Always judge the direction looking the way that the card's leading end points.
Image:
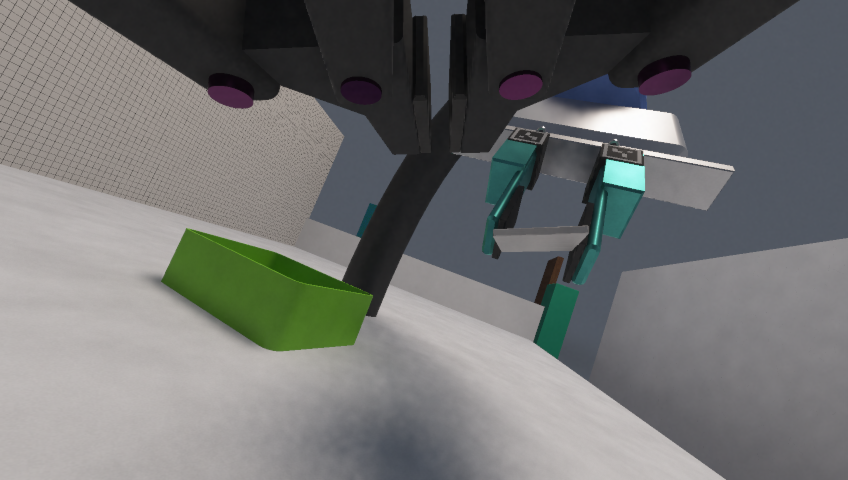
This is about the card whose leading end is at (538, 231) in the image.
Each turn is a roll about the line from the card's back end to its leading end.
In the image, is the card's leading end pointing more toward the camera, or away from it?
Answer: Toward
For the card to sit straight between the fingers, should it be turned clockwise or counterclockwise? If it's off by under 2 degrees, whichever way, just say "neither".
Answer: Counterclockwise
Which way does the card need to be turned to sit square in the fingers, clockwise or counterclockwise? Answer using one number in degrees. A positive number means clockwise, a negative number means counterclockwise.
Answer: -20
